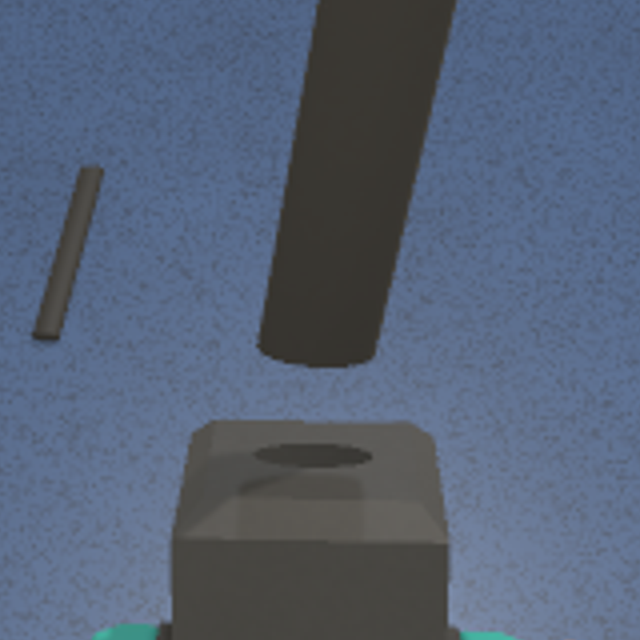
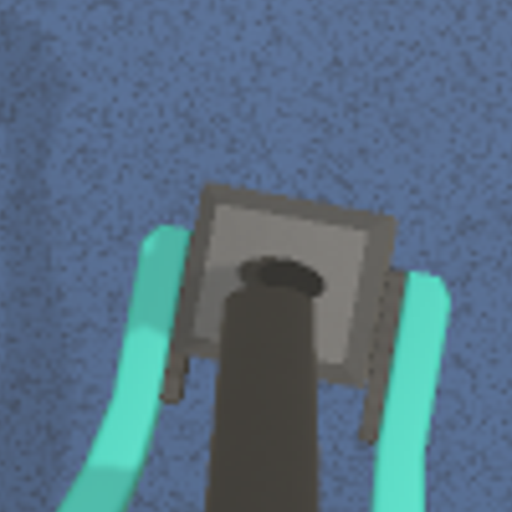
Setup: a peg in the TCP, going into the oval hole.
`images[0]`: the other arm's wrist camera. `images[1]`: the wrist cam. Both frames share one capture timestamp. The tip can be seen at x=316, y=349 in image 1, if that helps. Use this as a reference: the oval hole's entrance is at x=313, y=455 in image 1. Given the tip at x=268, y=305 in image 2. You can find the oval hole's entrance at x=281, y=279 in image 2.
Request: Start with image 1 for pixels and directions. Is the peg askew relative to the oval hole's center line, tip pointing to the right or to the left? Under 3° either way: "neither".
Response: left
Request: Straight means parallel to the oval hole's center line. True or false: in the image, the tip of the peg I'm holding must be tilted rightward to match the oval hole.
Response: True
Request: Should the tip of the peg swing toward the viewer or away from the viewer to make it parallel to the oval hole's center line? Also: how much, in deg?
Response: 20° toward
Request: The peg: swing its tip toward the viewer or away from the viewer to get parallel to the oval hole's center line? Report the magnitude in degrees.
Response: 20° toward
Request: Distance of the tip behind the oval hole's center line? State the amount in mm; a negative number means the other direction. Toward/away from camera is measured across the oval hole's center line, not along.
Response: -2.4
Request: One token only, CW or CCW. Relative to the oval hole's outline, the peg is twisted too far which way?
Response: CCW
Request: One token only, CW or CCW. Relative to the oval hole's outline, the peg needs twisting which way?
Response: CW
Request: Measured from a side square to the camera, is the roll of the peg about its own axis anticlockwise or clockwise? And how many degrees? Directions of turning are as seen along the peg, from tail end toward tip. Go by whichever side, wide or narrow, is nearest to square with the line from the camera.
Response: 13° anticlockwise
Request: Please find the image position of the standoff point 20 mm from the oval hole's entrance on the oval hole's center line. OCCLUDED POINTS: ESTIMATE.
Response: x=318, y=184
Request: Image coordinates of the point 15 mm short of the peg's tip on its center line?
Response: x=352, y=172
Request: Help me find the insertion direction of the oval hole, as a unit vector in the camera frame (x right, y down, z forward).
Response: [-0.02, 0.97, 0.23]
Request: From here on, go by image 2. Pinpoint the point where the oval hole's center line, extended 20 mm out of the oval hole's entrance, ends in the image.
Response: x=261, y=278
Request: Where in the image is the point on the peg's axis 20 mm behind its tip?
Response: x=266, y=396
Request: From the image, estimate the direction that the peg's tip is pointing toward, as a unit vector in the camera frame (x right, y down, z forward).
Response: [0.02, -0.22, 0.97]
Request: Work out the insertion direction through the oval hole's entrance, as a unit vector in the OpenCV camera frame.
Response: [0.10, 0.14, 0.99]
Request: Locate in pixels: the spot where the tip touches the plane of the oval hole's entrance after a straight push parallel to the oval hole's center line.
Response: x=277, y=304
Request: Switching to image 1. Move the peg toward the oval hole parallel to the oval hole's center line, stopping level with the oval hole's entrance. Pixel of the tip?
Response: x=314, y=470
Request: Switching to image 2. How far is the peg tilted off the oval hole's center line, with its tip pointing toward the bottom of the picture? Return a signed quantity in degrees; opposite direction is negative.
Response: -21
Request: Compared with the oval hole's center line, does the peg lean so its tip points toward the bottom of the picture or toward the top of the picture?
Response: up
